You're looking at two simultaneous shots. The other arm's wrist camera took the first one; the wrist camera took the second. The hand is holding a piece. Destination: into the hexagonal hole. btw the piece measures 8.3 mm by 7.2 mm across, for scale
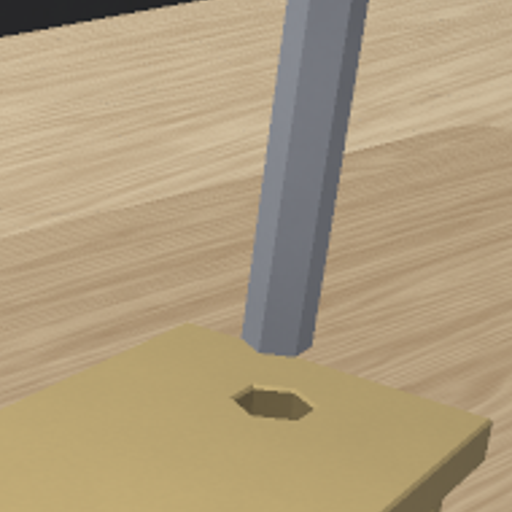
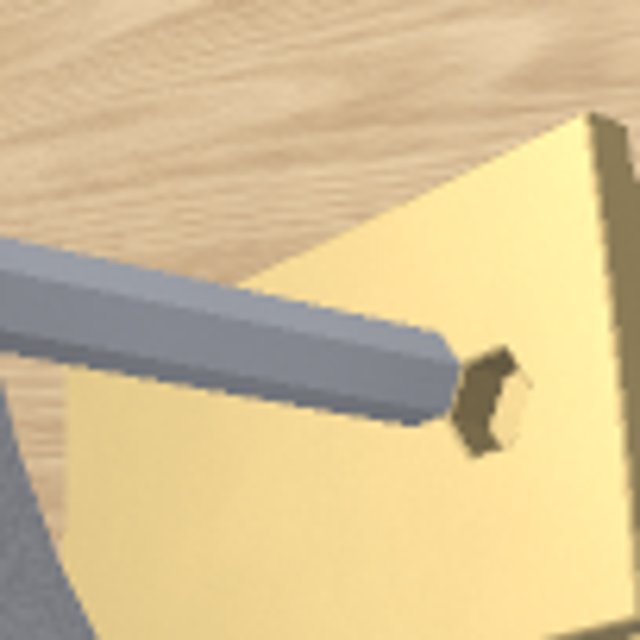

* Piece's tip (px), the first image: (276, 342)
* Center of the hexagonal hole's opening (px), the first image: (274, 401)
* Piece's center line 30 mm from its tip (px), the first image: (315, 82)
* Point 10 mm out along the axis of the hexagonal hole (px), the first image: (284, 322)
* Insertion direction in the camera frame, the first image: [-0.09, 0.90, 0.43]
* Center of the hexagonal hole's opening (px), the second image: (487, 402)
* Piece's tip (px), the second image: (427, 379)
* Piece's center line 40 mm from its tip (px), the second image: (33, 301)
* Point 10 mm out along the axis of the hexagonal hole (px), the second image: (407, 381)
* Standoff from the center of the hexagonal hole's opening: 7.4 mm
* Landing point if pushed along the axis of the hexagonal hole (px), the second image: (486, 395)
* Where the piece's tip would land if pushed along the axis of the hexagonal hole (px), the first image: (269, 400)
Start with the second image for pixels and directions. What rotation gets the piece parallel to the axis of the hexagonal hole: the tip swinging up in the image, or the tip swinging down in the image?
Down
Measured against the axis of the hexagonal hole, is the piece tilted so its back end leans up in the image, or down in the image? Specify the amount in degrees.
Down, 3°
